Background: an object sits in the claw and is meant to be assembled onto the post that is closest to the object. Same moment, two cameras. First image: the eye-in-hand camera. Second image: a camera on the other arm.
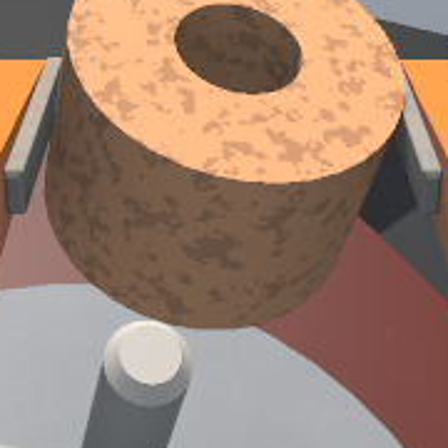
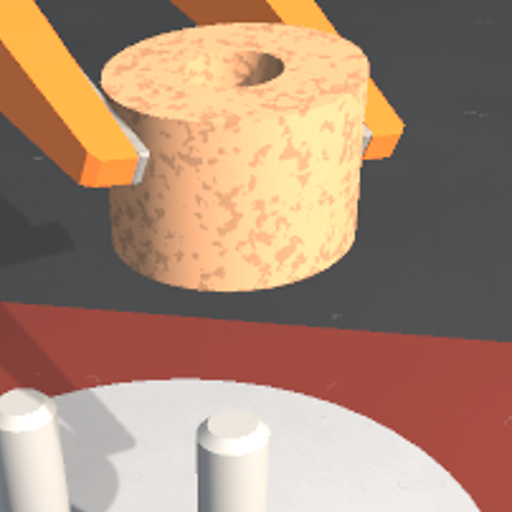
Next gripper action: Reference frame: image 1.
It's lined up and straight, so guide it straight on.
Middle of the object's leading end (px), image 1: (196, 192)
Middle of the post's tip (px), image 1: (150, 354)
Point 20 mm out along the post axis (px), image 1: (180, 251)
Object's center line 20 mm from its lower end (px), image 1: (238, 49)
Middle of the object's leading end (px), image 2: (232, 232)
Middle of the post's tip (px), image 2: (232, 423)
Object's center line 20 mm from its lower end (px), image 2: (233, 72)
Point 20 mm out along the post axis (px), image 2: (232, 301)
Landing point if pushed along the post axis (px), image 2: (233, 423)
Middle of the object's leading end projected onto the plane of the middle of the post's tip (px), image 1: (149, 353)
